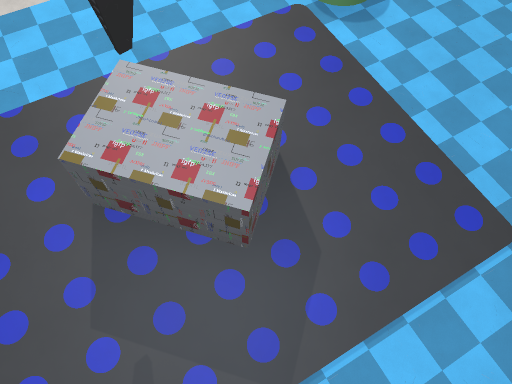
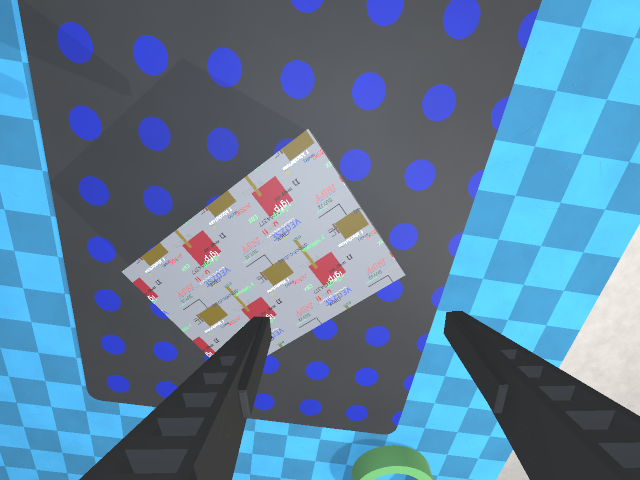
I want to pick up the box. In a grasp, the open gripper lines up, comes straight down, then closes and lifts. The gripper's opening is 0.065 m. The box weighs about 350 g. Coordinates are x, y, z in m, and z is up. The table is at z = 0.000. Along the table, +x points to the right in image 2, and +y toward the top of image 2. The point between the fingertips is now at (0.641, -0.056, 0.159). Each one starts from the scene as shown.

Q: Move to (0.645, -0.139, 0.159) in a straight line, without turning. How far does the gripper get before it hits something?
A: All the way

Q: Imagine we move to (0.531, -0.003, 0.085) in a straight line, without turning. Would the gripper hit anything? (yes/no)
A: no

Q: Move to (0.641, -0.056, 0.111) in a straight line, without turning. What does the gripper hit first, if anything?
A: Nothing
